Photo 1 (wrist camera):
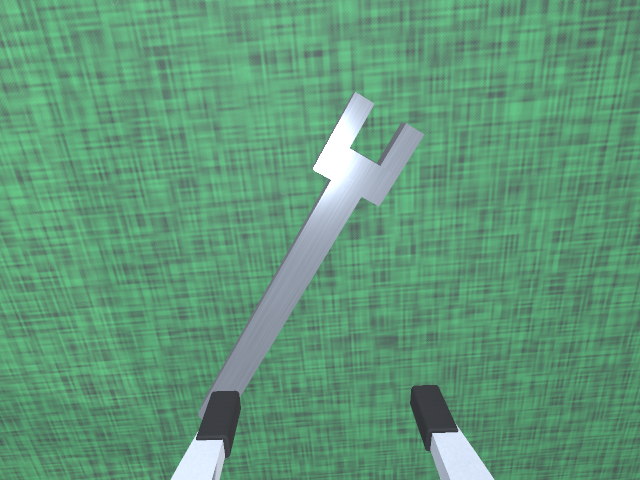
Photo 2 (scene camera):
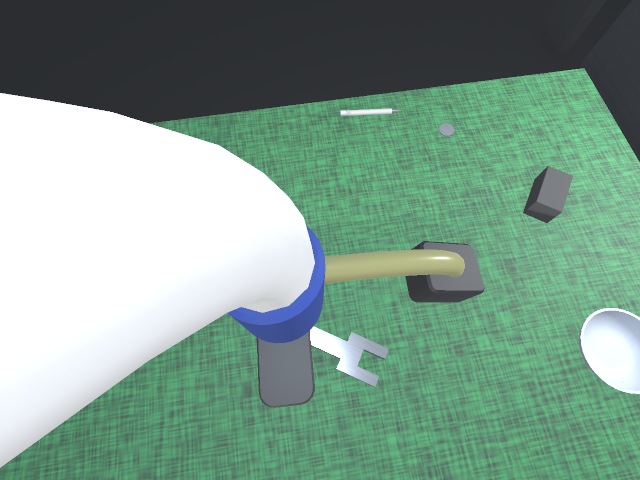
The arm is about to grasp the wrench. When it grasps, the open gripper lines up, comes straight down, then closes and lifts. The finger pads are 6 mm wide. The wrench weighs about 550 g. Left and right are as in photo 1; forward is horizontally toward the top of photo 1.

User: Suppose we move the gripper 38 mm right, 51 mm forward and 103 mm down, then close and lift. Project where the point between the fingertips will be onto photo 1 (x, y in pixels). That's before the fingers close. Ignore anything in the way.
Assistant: (385, 194)

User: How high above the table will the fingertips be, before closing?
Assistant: 16 mm

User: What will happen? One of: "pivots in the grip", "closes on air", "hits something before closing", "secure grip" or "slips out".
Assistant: closes on air

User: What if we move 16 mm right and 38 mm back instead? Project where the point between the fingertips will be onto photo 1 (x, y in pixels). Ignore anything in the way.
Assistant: (364, 474)

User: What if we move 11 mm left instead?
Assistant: (295, 397)

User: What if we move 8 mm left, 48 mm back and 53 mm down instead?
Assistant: (306, 395)

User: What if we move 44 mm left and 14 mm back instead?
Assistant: (207, 430)

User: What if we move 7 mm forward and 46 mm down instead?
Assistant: (322, 311)

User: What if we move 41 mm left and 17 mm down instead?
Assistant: (222, 367)

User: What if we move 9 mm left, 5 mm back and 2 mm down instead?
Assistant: (302, 405)
